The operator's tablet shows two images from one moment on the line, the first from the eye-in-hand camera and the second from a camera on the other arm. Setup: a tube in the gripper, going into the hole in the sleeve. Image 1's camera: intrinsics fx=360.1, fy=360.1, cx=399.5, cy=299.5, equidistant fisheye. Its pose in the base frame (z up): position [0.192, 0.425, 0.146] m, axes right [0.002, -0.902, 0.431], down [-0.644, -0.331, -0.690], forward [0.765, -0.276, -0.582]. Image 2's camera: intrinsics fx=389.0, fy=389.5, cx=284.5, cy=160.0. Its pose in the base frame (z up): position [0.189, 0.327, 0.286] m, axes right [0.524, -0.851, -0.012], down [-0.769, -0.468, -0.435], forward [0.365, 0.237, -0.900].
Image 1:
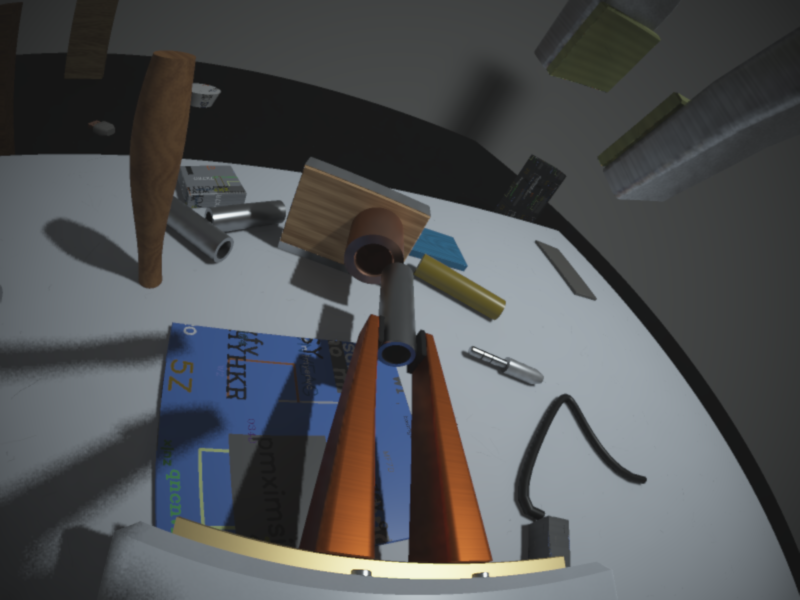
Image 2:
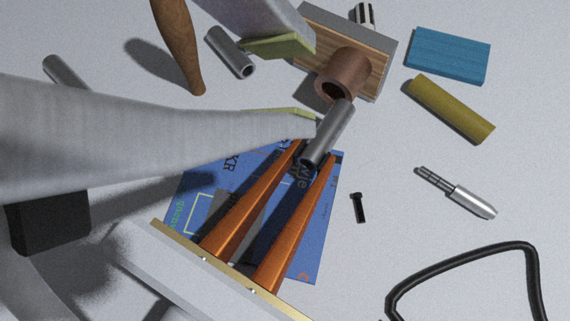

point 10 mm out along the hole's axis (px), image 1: (372, 271)
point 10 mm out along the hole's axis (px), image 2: (326, 101)
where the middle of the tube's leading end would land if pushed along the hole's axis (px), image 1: (397, 269)
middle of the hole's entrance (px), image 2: (332, 92)

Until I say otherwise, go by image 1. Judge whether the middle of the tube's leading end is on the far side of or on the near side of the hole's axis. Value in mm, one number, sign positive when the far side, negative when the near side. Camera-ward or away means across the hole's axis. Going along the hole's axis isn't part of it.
4.7

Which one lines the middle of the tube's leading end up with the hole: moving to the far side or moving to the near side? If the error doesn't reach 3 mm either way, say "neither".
near side
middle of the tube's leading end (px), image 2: (345, 106)
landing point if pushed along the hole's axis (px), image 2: (349, 100)

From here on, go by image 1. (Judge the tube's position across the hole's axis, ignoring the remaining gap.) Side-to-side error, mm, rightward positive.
13.2 mm

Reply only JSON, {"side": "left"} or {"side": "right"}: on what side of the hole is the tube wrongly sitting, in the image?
{"side": "right"}
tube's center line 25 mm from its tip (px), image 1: (396, 306)
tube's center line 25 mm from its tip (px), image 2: (329, 131)
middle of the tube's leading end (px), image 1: (397, 275)
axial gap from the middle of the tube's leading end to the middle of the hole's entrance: 6.4 mm

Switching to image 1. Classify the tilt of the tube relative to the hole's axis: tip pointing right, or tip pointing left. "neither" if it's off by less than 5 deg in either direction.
neither
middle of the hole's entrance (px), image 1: (373, 260)
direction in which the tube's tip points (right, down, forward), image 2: [0.52, -0.77, 0.37]

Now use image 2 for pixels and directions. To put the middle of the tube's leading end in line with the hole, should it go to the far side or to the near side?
far side
